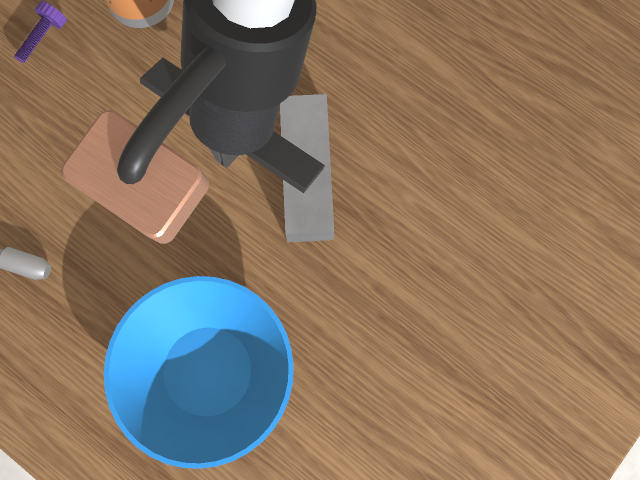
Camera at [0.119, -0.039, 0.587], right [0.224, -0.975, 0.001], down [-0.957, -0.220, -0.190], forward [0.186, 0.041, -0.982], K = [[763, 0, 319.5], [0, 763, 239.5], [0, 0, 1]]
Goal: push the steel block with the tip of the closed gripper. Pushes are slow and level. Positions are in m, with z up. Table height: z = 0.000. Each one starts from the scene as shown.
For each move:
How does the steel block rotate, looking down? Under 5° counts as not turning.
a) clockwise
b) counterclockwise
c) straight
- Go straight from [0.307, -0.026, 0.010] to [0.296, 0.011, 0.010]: b
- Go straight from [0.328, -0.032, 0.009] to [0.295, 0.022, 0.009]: b
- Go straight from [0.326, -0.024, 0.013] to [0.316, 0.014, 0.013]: b
